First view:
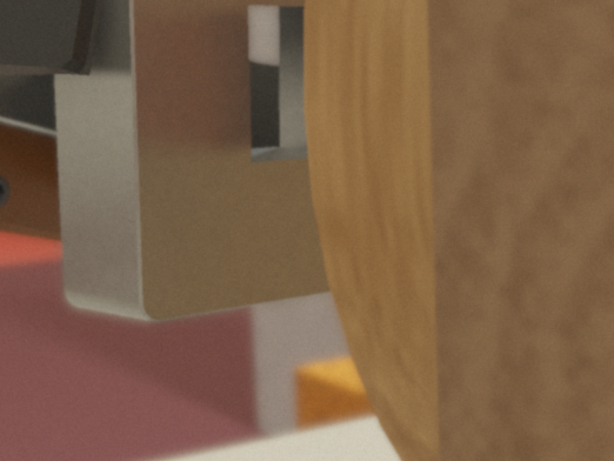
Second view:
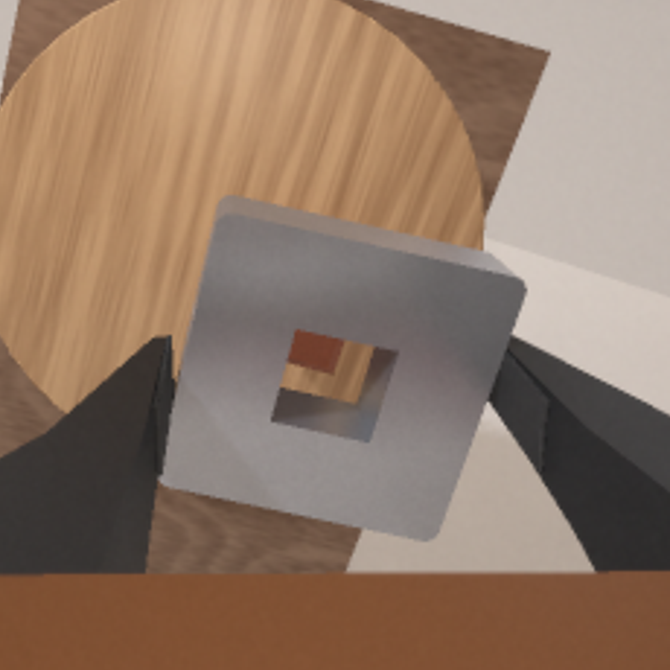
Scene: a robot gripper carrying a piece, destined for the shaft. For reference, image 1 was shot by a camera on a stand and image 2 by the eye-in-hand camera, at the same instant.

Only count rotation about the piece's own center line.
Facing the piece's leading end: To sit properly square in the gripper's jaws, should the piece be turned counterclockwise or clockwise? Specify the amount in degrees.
15° clockwise
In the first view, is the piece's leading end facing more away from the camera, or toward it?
toward
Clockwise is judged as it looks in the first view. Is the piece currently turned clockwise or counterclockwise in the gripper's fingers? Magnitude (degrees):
15° counterclockwise
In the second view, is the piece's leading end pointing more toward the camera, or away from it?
away
